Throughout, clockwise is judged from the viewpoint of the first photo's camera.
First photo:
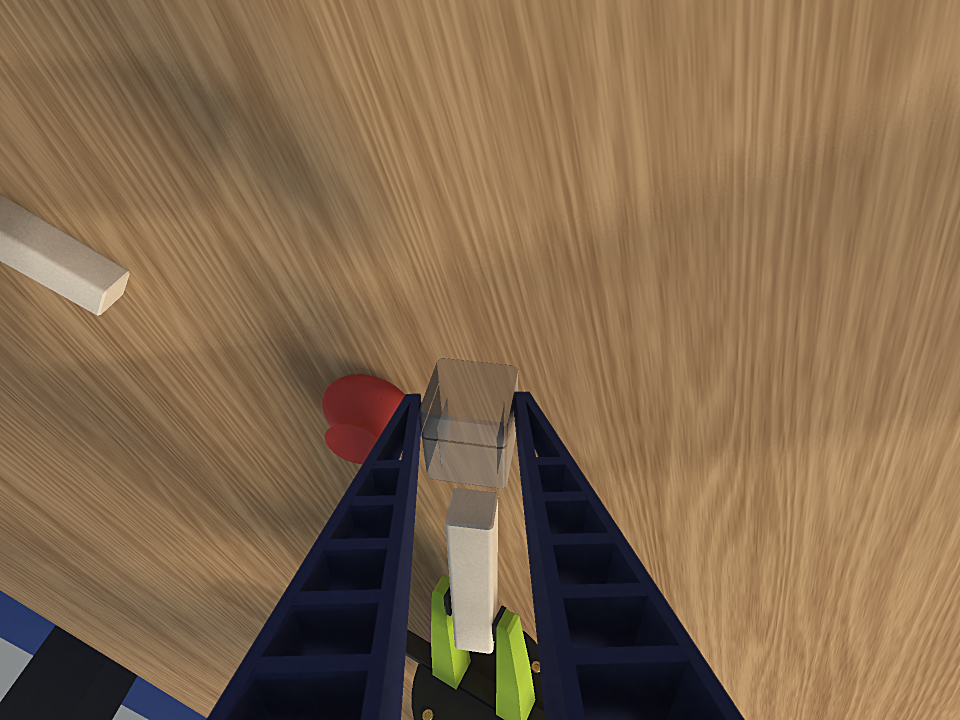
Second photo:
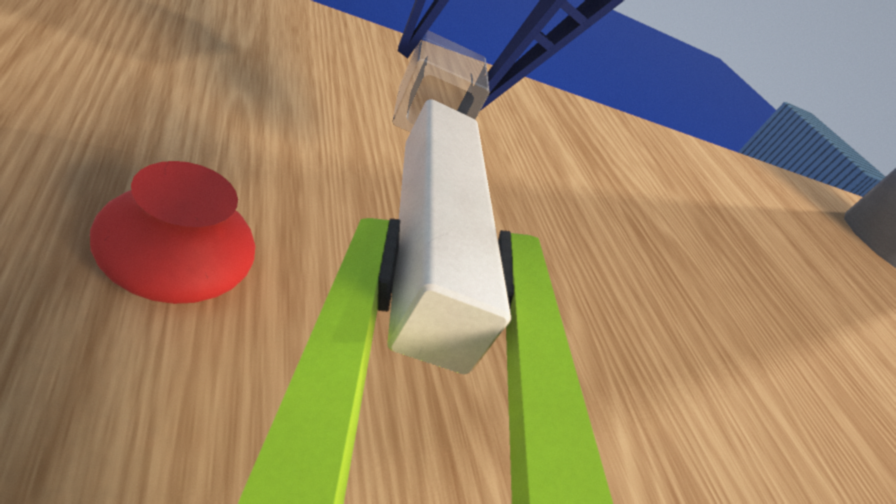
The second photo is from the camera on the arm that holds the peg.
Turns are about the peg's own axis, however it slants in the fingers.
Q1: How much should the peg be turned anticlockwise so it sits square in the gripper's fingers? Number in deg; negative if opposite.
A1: -21
